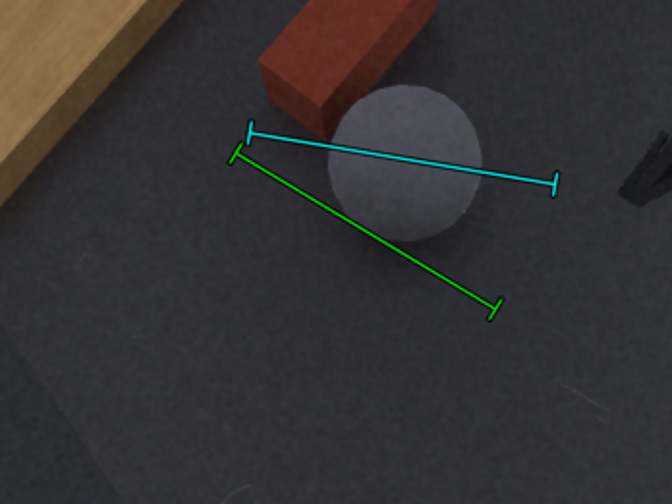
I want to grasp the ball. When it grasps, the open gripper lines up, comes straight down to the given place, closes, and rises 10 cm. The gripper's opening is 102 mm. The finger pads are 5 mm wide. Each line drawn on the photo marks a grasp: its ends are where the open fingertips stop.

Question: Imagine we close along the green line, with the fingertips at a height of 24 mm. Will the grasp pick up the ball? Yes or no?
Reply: No
